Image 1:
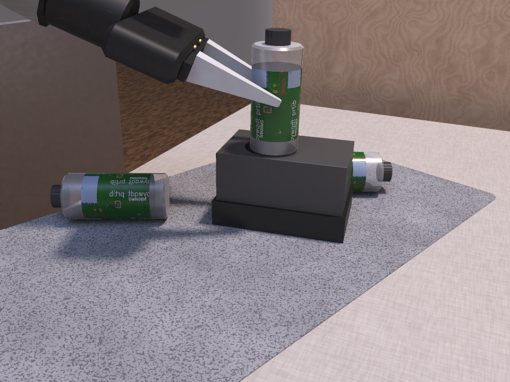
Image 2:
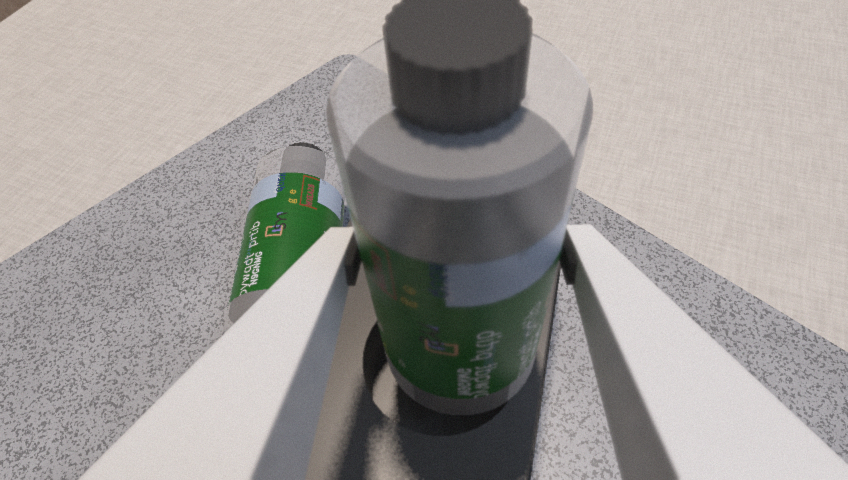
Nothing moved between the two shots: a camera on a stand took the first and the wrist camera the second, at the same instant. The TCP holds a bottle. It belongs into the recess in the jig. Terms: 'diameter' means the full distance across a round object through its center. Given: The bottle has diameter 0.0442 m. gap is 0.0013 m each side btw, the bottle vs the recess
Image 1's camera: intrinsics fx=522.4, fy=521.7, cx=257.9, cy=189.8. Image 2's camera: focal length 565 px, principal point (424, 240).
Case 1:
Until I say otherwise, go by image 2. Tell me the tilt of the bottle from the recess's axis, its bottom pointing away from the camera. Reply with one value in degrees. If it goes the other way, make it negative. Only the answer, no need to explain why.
0
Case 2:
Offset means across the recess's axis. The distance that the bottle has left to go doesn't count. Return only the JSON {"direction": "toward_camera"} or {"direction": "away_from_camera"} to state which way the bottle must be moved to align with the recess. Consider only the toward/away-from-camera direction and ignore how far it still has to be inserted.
{"direction": "toward_camera"}
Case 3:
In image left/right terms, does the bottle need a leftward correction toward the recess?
Yes
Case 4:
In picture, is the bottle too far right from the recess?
Yes
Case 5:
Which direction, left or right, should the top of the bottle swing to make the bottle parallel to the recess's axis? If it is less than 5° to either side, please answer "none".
none
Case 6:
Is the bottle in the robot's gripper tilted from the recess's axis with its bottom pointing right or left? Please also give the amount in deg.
0°
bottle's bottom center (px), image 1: (273, 149)
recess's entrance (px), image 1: (269, 147)
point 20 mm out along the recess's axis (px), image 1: (270, 126)
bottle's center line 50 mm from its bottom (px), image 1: (275, 95)
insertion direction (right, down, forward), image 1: [-0.02, 0.91, 0.41]
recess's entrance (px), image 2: (440, 356)
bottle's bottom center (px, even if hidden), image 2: (460, 344)
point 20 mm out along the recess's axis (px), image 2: (438, 324)
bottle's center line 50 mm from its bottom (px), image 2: (459, 247)
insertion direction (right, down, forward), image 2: [0.06, 0.59, 0.80]
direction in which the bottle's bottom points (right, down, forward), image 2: [0.06, 0.59, 0.80]
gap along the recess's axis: 0.0002 m
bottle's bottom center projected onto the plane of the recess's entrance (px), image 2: (460, 345)
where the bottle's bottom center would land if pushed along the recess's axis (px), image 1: (273, 149)
